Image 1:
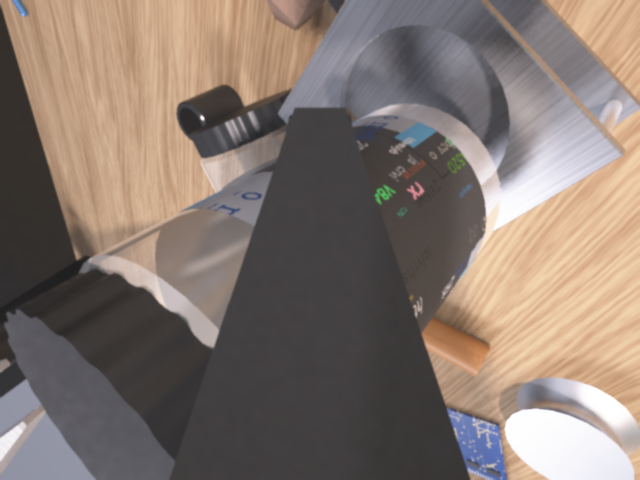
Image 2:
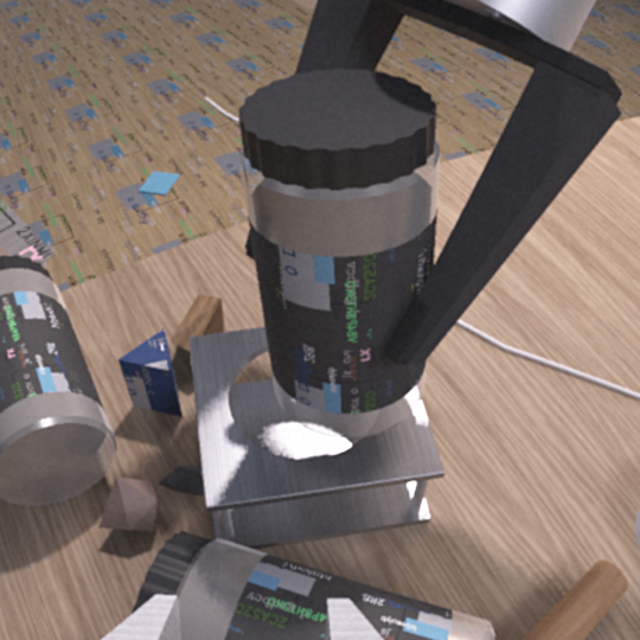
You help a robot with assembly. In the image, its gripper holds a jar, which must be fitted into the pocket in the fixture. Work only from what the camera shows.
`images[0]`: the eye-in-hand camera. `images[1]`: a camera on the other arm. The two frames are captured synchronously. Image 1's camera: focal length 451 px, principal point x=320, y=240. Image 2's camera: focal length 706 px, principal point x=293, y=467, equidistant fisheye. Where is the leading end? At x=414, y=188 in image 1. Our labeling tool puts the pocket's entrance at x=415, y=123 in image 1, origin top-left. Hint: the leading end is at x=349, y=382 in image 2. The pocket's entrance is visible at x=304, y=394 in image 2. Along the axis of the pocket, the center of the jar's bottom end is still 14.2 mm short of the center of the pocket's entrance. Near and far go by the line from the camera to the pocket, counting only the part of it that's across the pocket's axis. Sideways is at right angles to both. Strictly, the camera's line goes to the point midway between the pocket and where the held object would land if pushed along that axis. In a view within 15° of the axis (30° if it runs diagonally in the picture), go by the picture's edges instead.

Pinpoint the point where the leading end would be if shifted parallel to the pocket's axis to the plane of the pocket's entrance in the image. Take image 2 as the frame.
x=347, y=404
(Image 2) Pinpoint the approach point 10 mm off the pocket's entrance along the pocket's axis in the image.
x=304, y=378
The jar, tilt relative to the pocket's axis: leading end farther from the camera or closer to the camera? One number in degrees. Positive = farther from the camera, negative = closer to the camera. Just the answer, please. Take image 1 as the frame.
4
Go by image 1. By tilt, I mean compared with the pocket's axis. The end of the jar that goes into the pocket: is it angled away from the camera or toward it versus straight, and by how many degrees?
Away from the camera, 4°
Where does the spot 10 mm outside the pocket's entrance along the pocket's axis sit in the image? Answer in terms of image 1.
x=402, y=134
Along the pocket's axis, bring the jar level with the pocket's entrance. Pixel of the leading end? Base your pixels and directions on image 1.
x=431, y=170
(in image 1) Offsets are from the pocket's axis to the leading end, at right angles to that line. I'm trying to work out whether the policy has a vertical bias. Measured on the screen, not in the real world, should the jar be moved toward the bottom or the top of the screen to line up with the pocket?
Top
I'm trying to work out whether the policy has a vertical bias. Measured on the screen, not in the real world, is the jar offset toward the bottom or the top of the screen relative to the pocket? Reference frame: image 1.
Bottom
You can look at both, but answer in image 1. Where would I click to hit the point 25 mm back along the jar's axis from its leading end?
x=378, y=219
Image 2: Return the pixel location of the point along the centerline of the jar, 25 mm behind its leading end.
x=347, y=335
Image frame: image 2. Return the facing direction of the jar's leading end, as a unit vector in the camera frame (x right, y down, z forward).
[0.08, 0.58, 0.81]
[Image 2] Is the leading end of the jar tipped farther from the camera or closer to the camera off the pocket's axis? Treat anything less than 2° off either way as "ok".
Closer
